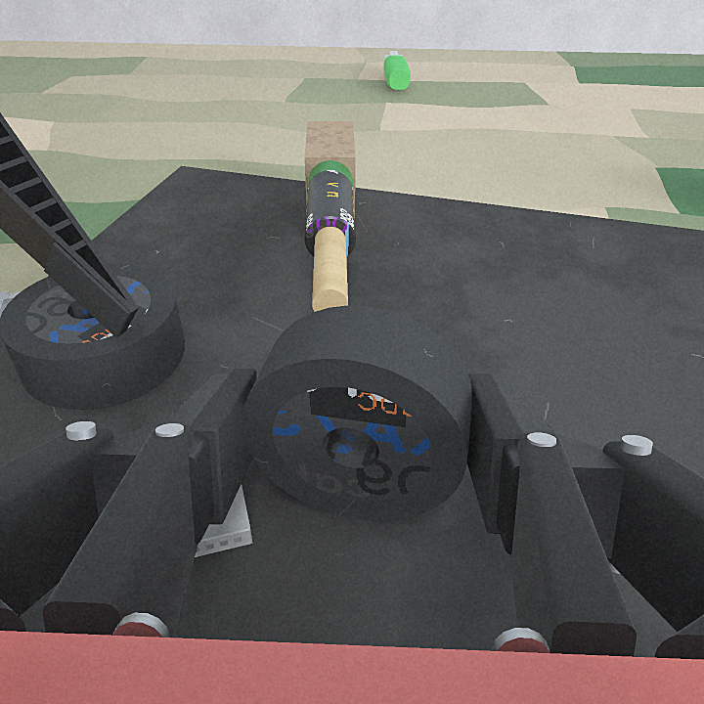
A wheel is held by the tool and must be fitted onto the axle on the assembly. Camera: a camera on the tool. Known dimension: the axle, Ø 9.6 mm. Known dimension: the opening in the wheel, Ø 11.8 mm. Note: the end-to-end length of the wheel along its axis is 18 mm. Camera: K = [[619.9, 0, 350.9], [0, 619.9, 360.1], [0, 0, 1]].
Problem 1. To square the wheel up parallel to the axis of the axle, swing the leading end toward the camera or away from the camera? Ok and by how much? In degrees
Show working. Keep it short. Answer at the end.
Leading end at x=367, y=389
10 mm back along its center line: x=358, y=420
If it were straight, that would be at x=369, y=421
The difference has a component of 0.3 px toward the camera
At about 3.3 px/mm, that's 0.3 / 3.3 = 0.1 mm
Its rear end leans asin(0.1 / 10) = 1° that way, so its leading end points away from the camera
Answer: toward, 1°
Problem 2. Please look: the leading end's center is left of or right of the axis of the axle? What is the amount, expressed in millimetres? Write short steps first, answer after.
Leading end at x=367, y=389, axle at x=330, y=304
Gap along the axis ≈ 33.8 mm
Pushed straight on, it lands at x=362, y=304
Its miss has a component of 31.9 px right
Scale that way ≈ 3.74 px/mm
Offset = 31.9 / 3.74 = 8.5 mm
Answer: right, 8.5 mm
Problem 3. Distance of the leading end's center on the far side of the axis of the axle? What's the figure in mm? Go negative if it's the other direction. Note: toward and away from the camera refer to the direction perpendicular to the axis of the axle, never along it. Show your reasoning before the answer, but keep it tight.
Leading end at x=367, y=389, axle at x=330, y=304
Gap along the axis ≈ 33.8 mm
Pushed straight on, it lands at x=362, y=304
Its miss has a component of 0.7 px away from the camera
Scale that way ≈ 3.09 px/mm
Offset = 0.7 / 3.09 = 0.2 mm
Answer: 0.2
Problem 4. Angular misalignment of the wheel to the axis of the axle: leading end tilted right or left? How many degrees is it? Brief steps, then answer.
Leading end at x=367, y=389
10 mm back along its center line: x=358, y=420
If it were straight, that would be at x=369, y=421
The difference has a component of 11.0 px left
At about 4.69 px/mm, that's 11.0 / 4.69 = 2.3 mm
Its rear end leans asin(2.3 / 10) = 13° that way, so its leading end points right
Answer: right, 13°
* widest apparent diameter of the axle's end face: 36 px
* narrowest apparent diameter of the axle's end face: 29 px
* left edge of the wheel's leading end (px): x=269, y=377
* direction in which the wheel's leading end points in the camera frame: [0.21, -0.62, 0.75]
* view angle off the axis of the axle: 35°
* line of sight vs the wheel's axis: 43°
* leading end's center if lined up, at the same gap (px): x=329, y=390
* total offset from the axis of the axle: 8.5 mm
